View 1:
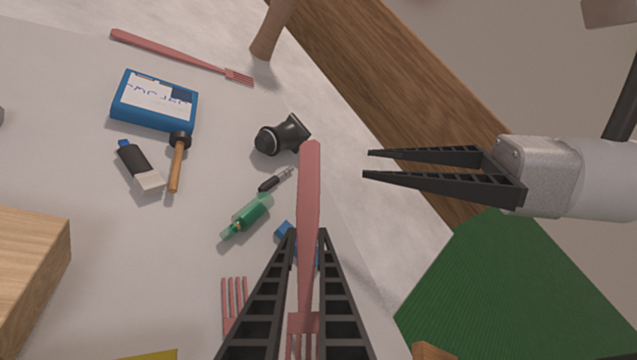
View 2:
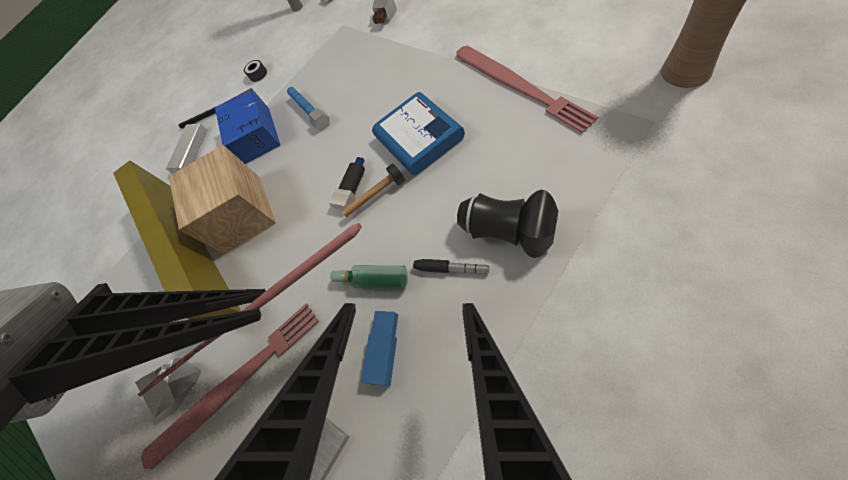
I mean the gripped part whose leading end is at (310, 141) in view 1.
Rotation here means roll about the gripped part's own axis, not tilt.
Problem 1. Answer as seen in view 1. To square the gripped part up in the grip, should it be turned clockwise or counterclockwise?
clockwise
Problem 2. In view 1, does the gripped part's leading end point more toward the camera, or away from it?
away
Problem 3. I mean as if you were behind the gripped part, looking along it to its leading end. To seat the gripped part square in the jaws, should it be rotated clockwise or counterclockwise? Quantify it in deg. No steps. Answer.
clockwise, 17°
